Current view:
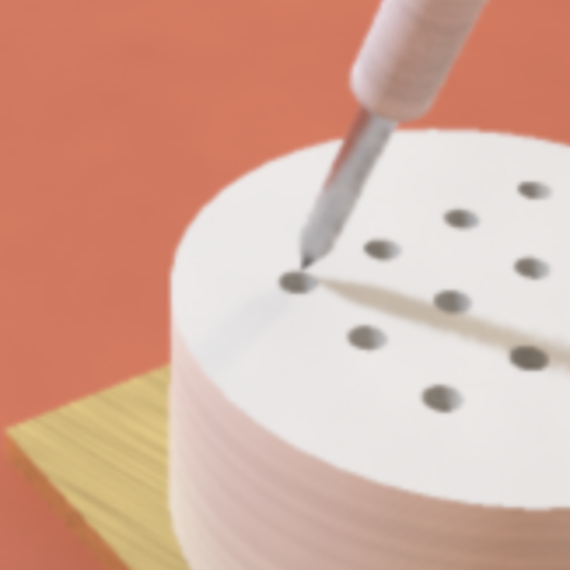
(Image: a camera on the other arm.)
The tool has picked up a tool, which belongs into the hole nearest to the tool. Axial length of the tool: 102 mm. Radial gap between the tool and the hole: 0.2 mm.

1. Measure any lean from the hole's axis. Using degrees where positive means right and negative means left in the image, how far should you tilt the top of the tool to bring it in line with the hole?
-12°
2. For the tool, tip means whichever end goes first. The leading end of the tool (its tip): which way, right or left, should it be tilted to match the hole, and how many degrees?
Right, 12°
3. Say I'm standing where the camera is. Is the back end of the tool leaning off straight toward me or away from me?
Toward
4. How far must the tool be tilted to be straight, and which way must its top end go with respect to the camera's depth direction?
26 degrees, top end away from the camera
